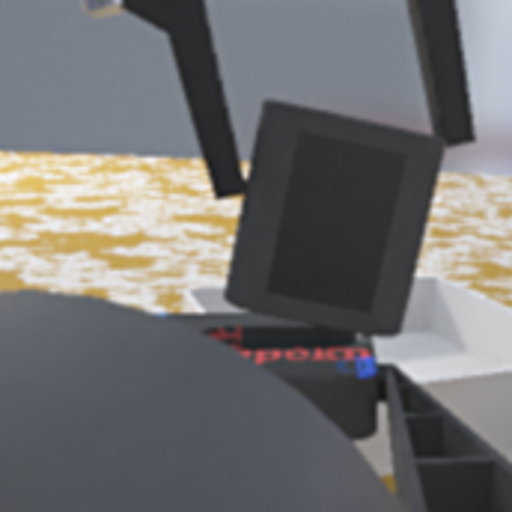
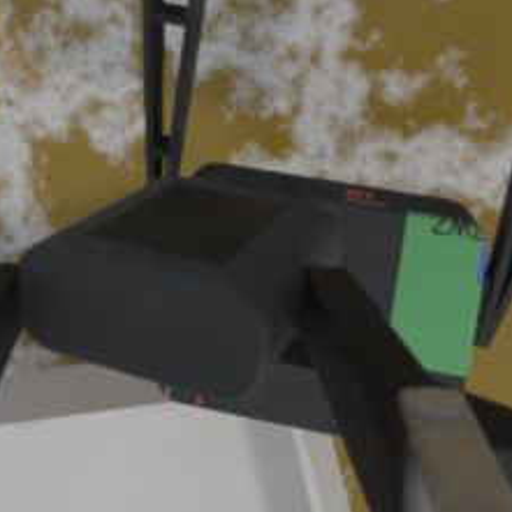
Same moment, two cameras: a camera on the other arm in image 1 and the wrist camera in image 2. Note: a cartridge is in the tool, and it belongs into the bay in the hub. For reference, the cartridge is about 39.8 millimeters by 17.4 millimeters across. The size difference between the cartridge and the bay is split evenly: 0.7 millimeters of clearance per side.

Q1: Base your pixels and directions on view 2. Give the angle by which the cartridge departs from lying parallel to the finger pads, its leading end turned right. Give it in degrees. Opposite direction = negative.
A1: 25
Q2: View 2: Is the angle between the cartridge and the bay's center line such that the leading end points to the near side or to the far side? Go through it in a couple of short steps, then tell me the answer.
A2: Leading end at (238, 231)
30 mm back along its center line: (172, 285)
If it were straight, that would be at (214, 290)
The difference has a component of 10.6 px to the far side
At about 6.15 px/mm, that's 10.6 / 6.15 = 1.7 mm
Its rear end leans asin(1.7 / 30) = 3° that way, so its leading end points to the near side
=> near side
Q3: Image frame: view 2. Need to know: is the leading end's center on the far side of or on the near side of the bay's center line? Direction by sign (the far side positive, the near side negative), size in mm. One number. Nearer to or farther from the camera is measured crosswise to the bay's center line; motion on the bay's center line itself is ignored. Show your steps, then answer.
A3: View 2: leading end at (238, 231), bay at (280, 318)
View 1: leading end at (312, 314), bay at (274, 337)
Let g be the gap along the axis, d the offset away from view 2's camera, and s the offset to the right in view 2
s ≈ -12.2 mm
In view 2 it looks -13.9 mm out along the axis: 0.4 g + 0.91 d + 0.08 s = -13.9
In view 1 it looks 4.8 mm out along the axis: 0.95 g + 0.32 d + 0.06 s = 4.8
Solving: g = 12.5 mm, d = -19.7 mm
=> -19.7
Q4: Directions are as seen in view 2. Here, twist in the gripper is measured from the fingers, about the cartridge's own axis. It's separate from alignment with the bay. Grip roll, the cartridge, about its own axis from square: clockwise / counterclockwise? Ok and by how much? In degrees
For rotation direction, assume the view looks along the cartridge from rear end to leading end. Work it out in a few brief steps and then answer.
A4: Across its leading end, its midline runs from (147, 211) to (338, 252)
Square in the fingers, that would run from (147, 217) to (338, 246)
So it's rolled about 3° clockwise
=> 3 degrees clockwise
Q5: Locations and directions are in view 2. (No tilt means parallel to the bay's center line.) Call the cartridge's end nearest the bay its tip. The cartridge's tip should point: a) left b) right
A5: a
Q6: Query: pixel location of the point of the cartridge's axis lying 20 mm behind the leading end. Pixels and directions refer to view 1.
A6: (331, 226)
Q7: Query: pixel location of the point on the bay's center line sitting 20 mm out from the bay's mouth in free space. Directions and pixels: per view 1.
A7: (272, 260)
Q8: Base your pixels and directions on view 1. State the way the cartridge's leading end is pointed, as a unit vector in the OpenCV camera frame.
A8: [-0.22, 0.97, 0.14]
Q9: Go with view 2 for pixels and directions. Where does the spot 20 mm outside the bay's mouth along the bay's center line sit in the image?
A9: (272, 363)
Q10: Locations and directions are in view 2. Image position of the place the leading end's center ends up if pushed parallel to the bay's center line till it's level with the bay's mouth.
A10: (245, 213)
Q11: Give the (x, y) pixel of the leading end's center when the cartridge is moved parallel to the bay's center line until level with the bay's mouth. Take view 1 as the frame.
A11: (313, 367)
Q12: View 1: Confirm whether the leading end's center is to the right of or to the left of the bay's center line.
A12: right
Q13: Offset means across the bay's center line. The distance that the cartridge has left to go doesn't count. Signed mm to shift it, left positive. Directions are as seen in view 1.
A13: 8.8 mm
